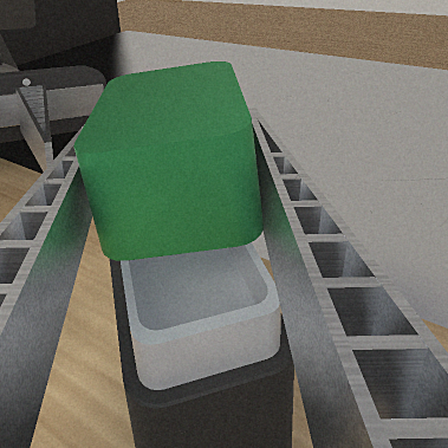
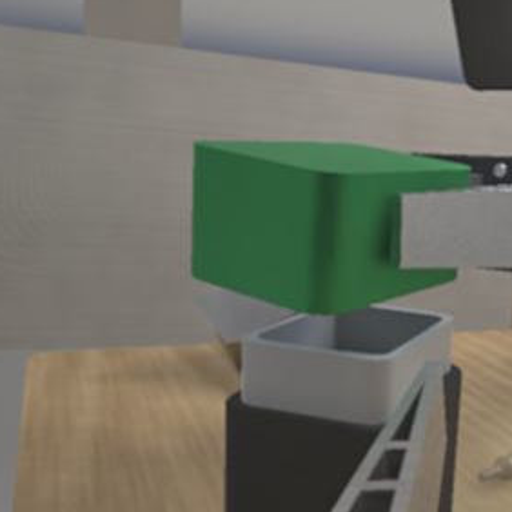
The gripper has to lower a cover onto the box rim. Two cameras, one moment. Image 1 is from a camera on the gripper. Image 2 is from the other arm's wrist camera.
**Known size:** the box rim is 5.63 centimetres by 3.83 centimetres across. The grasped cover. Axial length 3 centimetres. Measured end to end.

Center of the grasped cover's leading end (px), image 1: (182, 187)
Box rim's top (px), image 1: (185, 248)
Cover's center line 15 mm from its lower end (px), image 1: (174, 143)
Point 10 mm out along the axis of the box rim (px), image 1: (183, 220)
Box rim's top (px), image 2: (358, 326)
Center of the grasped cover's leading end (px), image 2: (335, 276)
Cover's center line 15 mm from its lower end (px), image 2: (340, 216)
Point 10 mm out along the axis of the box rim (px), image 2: (360, 288)
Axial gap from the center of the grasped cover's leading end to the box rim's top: 14.4 mm
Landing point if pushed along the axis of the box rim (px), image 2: (333, 332)
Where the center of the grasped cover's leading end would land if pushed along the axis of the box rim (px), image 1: (185, 225)
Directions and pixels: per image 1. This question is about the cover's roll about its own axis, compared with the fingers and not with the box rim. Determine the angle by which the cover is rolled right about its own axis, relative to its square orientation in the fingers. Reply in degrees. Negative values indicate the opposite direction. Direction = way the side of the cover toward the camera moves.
0
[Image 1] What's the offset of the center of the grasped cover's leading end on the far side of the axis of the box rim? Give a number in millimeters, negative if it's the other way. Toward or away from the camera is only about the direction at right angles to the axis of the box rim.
10.0
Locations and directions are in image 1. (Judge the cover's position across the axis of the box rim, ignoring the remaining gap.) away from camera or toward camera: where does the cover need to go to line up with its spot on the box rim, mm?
toward camera, 10.0 mm
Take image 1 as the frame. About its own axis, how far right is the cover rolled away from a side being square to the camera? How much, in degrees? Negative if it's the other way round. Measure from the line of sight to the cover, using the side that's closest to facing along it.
-6
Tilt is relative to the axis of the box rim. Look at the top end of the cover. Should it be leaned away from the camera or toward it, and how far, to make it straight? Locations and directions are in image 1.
Toward the camera, 3 degrees
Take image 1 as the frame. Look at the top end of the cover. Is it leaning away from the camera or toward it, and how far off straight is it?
Away from the camera, 3 degrees
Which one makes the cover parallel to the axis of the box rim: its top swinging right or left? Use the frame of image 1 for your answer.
Right
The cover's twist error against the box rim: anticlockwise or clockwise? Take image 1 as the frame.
The twist error is clockwise.
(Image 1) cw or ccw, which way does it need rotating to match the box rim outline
ccw
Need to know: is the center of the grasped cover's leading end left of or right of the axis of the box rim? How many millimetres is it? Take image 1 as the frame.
0.7 mm right
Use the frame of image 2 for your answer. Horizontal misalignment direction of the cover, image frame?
left
